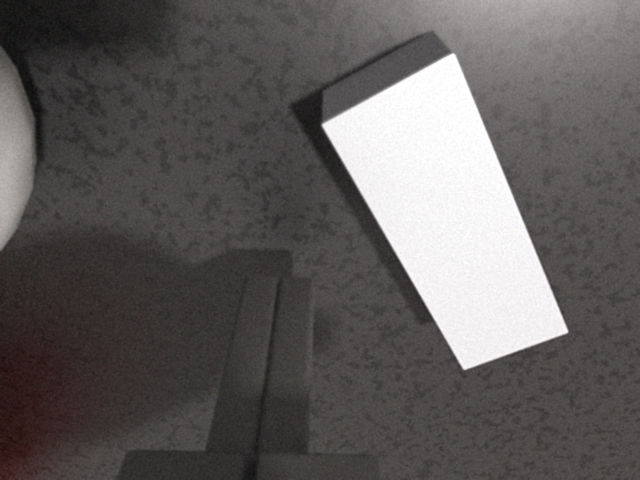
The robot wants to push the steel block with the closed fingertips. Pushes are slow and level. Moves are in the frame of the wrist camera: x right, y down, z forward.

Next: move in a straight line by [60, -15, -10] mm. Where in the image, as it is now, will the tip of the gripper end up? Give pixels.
[543, 236]

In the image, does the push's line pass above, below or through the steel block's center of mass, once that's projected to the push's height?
Below it

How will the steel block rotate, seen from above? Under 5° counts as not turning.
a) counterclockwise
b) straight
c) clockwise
a

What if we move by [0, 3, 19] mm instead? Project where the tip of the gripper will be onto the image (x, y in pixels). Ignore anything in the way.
[284, 300]

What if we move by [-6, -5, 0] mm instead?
[254, 274]

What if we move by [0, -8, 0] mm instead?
[279, 264]
